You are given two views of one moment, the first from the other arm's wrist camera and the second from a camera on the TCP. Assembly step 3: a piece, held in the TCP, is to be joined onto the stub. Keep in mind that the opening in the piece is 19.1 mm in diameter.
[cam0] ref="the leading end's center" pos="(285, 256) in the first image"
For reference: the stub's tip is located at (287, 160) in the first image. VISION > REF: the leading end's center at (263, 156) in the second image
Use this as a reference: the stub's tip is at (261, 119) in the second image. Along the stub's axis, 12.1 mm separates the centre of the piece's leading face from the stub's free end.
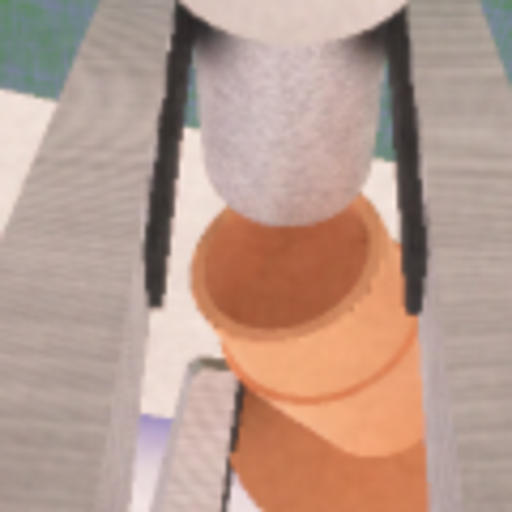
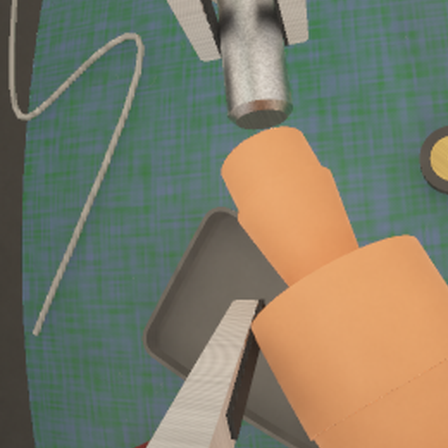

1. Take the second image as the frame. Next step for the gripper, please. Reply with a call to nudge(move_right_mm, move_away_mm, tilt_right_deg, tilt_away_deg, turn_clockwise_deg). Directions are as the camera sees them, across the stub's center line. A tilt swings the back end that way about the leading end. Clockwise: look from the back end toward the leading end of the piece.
nudge(0.9, 6.0, -18, 12, 0)
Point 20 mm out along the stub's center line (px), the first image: (285, 236)
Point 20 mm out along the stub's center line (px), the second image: (272, 192)
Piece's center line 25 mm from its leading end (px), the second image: (308, 240)
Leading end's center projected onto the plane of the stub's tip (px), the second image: (256, 111)
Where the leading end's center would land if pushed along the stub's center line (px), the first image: (286, 211)

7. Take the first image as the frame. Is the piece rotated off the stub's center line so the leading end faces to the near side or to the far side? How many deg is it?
10 deg to the far side

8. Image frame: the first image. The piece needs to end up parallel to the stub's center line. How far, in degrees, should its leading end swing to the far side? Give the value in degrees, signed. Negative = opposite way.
-10
